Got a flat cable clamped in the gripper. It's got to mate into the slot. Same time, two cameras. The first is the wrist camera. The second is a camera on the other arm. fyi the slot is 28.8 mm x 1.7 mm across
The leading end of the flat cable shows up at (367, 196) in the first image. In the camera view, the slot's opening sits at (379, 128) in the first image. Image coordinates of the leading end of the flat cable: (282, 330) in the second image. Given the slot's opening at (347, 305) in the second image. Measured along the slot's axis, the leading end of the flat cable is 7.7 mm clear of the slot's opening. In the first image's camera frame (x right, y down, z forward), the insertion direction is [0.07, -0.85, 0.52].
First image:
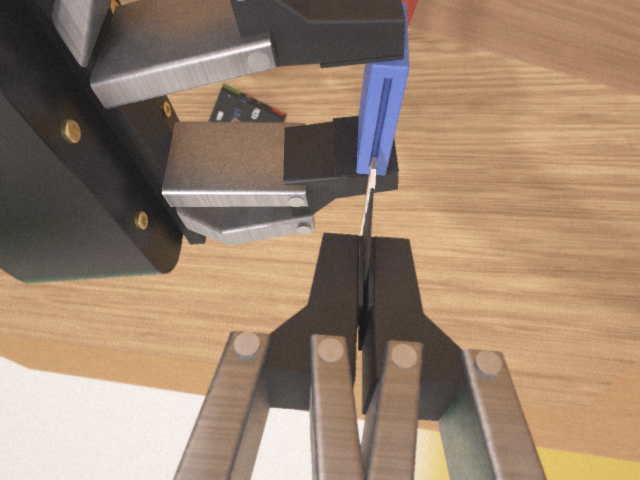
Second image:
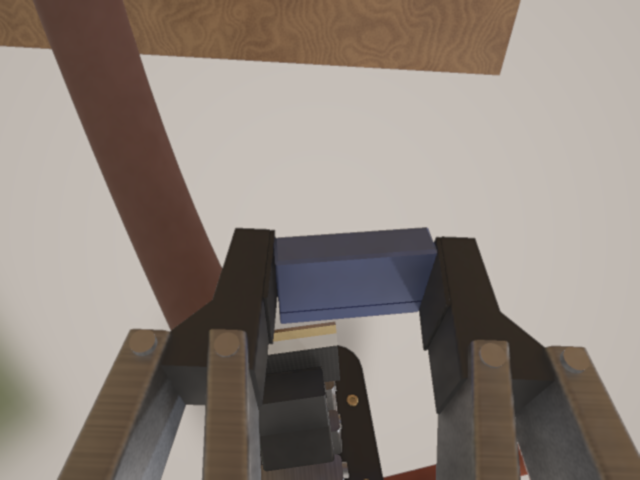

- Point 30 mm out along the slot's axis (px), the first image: (378, 233)
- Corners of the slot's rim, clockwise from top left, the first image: (384, 79), (392, 79), (375, 168), (369, 167)
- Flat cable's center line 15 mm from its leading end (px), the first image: (364, 242)
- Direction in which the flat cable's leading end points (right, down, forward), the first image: [0.11, -0.80, 0.59]
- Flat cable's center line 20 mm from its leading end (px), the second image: (290, 368)
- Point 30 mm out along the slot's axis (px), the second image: (341, 361)
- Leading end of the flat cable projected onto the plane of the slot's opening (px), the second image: (281, 314)
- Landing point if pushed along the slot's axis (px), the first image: (368, 174)

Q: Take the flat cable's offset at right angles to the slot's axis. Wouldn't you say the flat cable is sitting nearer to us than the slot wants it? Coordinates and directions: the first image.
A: No

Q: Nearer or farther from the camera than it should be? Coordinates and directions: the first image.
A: farther

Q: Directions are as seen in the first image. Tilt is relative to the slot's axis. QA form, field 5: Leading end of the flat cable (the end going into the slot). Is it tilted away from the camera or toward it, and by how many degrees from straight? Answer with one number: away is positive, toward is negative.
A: 5°

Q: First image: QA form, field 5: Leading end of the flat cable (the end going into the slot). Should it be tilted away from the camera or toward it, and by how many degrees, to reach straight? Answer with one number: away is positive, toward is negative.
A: -5°

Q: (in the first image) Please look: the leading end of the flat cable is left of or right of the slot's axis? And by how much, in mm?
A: Left, 2.7 mm

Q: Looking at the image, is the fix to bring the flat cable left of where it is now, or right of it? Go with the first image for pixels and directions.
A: The fix is to bring it right.
